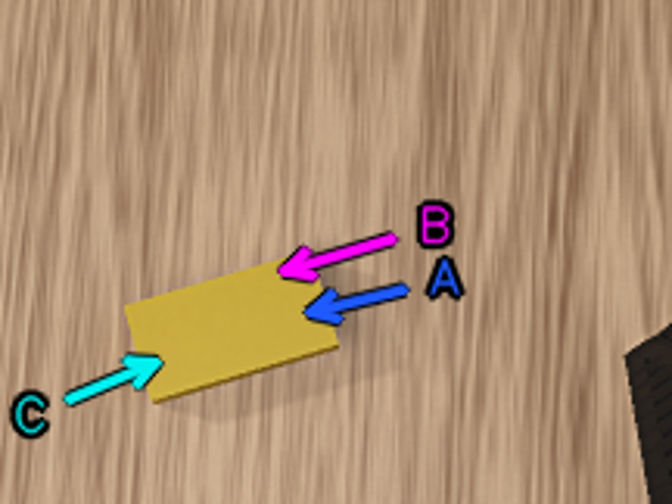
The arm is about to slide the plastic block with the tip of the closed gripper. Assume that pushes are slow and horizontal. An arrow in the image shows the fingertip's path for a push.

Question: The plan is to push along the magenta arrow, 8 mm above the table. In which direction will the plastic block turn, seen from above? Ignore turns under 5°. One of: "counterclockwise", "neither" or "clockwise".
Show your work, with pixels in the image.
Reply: The push goes from [391, 239] to [285, 271].
In the image, it goes mostly left.
The center of mass is at [232, 328].
The push's line passes above the center of mass.
Pushing left, above the center of mass, turns it counterclockwise.
Answer: counterclockwise
